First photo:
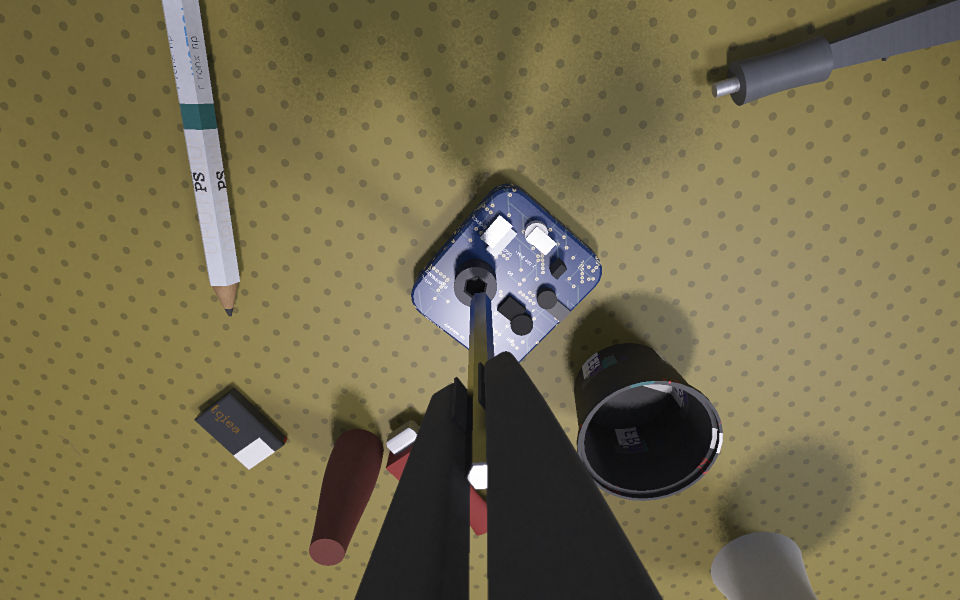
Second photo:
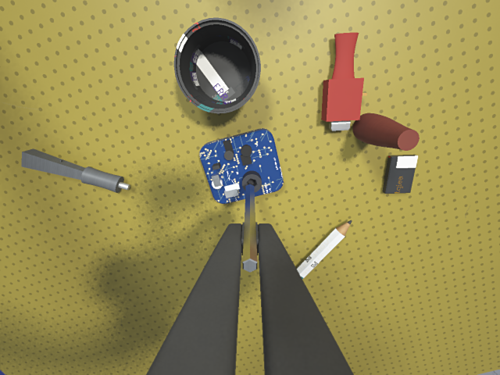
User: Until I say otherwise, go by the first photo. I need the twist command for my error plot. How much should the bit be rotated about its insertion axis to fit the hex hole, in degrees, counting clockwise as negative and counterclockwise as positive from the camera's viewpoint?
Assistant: 15°
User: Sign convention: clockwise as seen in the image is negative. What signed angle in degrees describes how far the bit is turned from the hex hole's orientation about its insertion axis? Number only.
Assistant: -15
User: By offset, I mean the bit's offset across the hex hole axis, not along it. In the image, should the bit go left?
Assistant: Yes
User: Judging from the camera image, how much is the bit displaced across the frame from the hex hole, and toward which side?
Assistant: 1.7 mm toward the right
